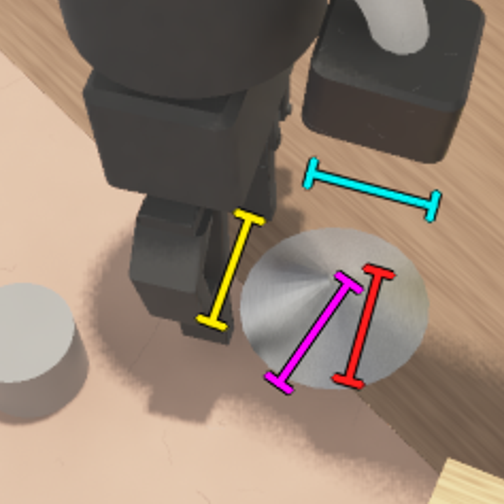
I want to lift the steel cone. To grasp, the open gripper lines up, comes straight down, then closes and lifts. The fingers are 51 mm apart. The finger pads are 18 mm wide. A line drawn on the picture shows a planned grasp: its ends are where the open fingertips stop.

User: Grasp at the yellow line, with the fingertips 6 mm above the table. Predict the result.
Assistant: The fingers miss it, and close on air.
